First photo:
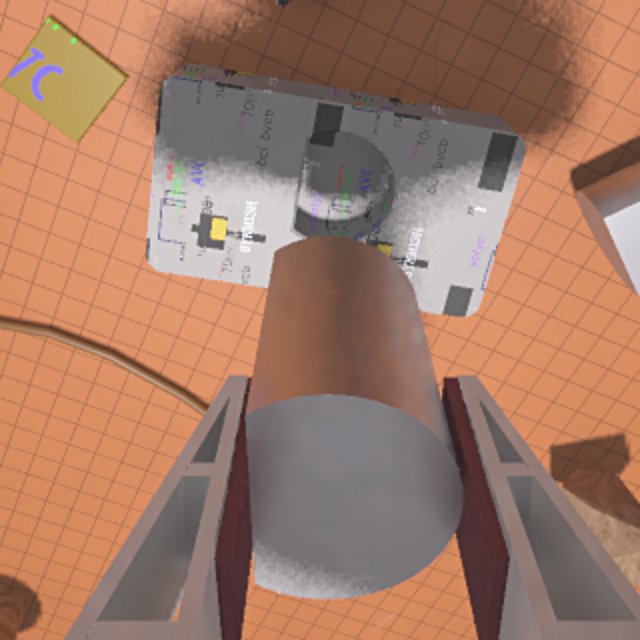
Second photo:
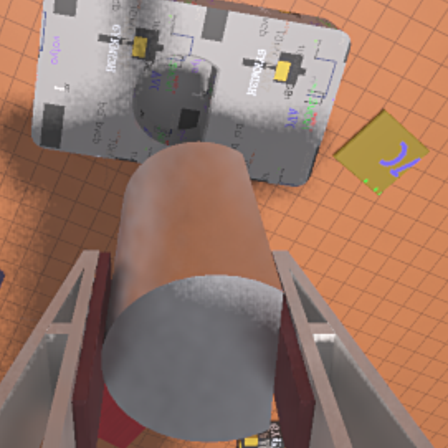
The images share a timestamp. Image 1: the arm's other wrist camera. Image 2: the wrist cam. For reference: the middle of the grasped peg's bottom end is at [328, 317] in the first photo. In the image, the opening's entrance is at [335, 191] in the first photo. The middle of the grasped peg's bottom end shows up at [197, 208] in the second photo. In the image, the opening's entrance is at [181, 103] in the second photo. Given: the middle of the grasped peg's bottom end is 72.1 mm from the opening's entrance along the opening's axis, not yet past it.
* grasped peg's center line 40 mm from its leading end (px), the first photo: [327, 463]
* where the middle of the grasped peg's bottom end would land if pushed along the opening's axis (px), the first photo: [328, 191]
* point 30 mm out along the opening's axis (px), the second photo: [184, 137]
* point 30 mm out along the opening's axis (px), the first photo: [336, 231]
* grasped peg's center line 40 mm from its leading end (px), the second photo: [209, 330]
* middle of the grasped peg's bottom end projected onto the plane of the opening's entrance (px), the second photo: [186, 103]
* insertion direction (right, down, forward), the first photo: [0.00, -0.34, 0.94]
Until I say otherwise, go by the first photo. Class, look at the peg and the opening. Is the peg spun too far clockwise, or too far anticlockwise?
anticlockwise
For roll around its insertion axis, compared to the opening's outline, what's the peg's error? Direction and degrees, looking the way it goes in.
Counterclockwise 9.9°
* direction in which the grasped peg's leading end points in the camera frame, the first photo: [0.00, -0.34, 0.94]
